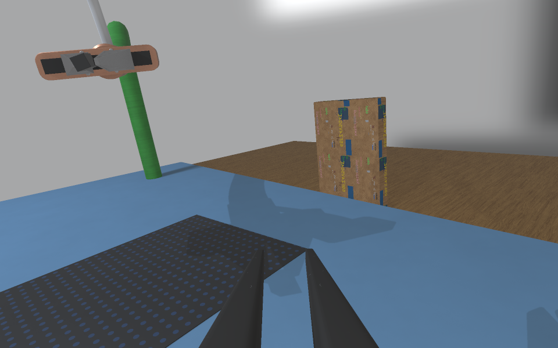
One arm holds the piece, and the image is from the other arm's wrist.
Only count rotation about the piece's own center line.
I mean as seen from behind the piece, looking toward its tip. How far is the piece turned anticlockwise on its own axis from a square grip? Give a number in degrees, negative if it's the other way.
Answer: -15
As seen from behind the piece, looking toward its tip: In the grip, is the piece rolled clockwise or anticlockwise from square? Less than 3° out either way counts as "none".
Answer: clockwise
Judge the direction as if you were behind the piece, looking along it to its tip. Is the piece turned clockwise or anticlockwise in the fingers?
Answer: clockwise
